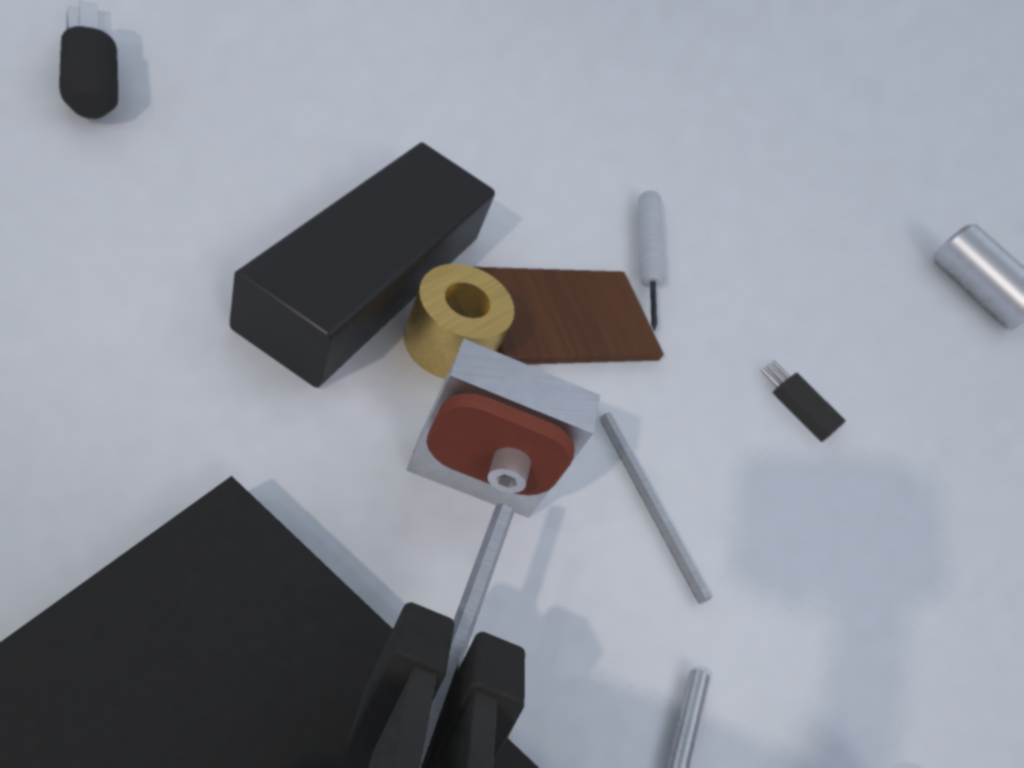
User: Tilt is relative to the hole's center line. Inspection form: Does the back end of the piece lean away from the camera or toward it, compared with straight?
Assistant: The back end leans 2° away from the camera.
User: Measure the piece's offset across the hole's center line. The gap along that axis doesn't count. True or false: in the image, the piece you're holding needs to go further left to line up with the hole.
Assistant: True
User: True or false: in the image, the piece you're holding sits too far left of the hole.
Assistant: False
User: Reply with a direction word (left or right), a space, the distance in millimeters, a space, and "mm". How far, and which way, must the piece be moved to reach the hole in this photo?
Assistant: left 1.2 mm
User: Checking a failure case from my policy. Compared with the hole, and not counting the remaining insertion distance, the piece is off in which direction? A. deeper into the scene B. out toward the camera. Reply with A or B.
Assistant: B
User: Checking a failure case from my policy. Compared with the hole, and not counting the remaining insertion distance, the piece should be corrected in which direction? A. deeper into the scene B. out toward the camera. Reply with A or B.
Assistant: A
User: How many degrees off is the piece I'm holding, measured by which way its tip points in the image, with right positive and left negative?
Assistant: 4°
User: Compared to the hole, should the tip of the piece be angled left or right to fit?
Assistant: Left.
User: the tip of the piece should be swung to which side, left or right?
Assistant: left
